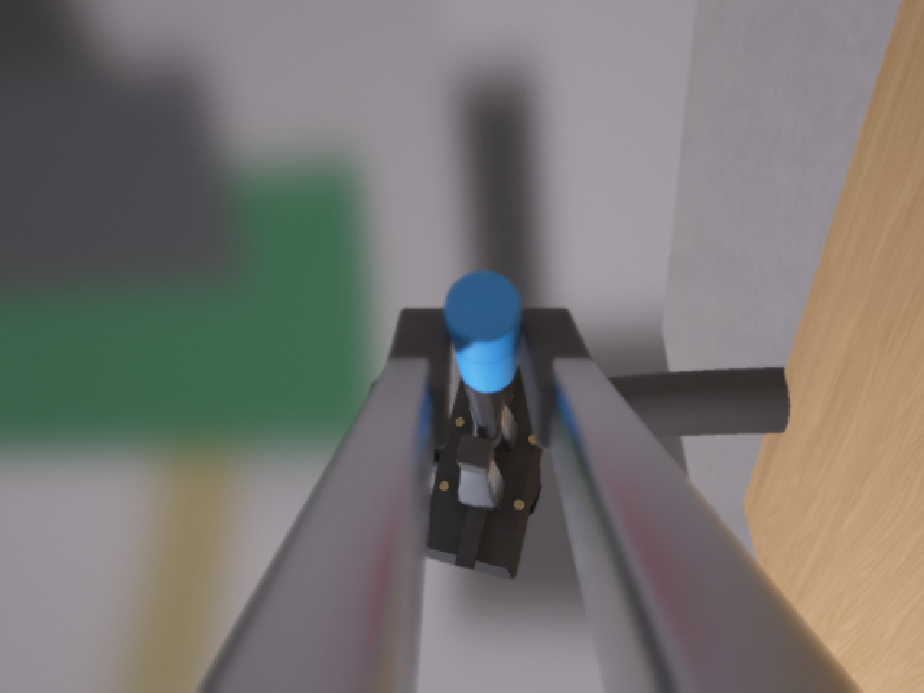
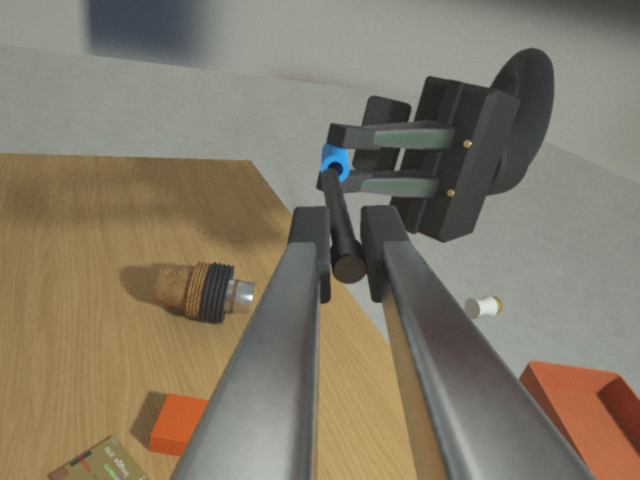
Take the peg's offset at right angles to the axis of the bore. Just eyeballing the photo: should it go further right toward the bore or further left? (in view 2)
It should go further right.
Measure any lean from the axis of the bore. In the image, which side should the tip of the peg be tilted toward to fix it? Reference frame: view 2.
Right
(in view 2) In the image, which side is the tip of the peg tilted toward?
Left
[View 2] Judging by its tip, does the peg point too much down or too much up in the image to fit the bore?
up
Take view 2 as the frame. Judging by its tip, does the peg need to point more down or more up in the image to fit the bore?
down
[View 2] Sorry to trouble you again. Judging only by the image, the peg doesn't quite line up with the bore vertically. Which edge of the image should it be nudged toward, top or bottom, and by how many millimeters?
Bottom, 5 mm
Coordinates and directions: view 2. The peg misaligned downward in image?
No
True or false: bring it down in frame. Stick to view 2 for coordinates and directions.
True
